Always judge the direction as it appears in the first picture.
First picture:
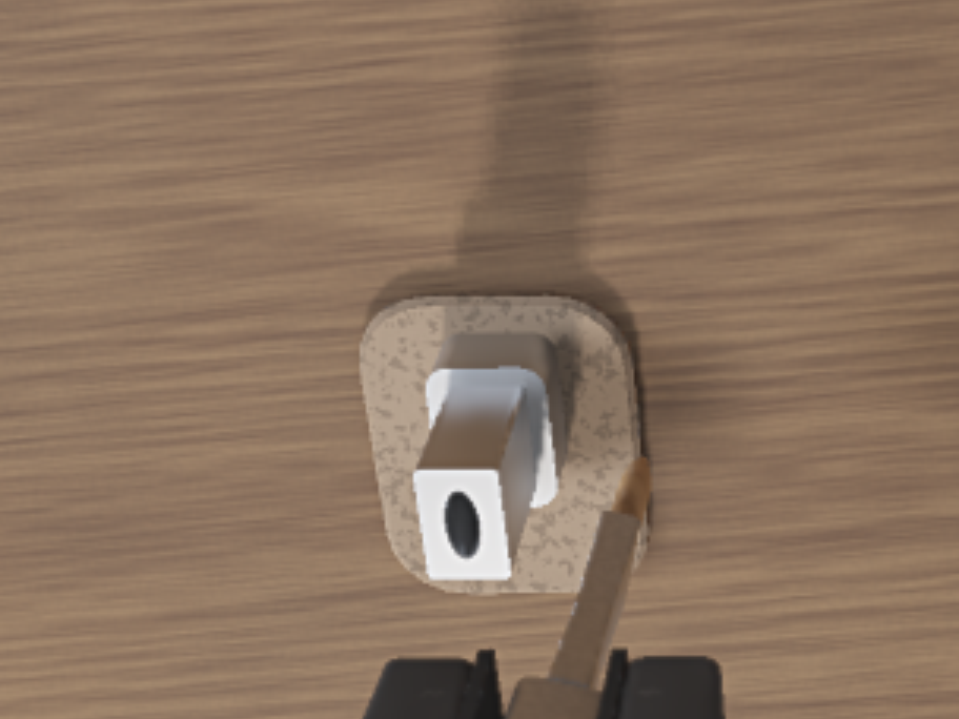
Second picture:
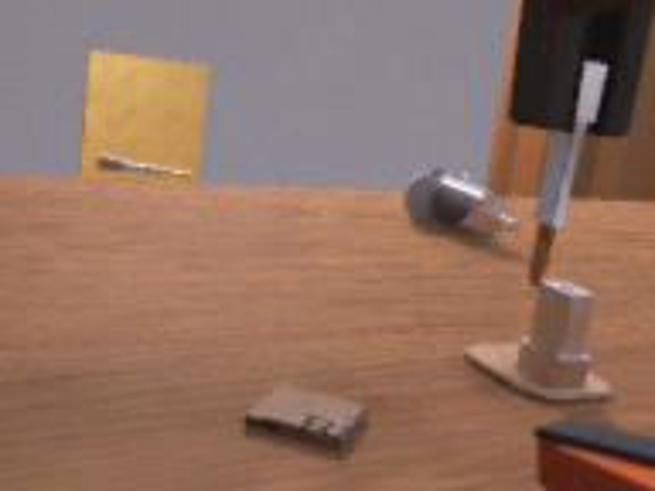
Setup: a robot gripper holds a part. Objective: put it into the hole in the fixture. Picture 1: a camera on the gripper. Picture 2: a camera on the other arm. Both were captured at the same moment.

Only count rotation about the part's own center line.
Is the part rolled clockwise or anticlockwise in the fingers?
clockwise
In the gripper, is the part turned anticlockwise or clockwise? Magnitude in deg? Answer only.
clockwise, 14°
